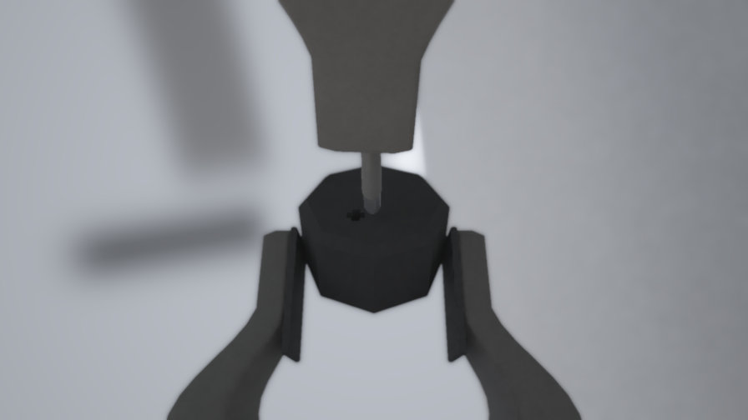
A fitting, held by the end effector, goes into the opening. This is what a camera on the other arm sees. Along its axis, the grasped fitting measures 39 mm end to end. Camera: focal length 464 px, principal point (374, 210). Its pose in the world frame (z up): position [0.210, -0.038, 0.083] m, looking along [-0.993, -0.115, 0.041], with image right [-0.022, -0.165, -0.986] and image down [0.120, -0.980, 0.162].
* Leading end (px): (372, 211)
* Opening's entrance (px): (355, 215)
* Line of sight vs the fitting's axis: 58 degrees
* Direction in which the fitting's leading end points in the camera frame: [0.02, 0.85, 0.53]
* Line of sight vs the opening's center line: 52 degrees
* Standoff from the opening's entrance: 1 mm
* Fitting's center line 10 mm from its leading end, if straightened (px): (372, 173)
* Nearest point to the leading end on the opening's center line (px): (355, 211)
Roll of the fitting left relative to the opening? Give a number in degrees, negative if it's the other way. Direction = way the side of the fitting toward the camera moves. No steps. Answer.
2
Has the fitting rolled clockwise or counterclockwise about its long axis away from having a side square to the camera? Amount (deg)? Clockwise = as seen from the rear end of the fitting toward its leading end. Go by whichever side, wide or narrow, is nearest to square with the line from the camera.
Clockwise, 3 degrees
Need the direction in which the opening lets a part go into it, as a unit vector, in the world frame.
[-0.51, -0.84, 0.15]
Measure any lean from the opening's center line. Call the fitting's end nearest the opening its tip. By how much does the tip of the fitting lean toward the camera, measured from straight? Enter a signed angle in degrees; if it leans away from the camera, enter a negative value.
6°
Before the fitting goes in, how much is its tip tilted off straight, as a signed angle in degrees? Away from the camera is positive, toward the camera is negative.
-6°
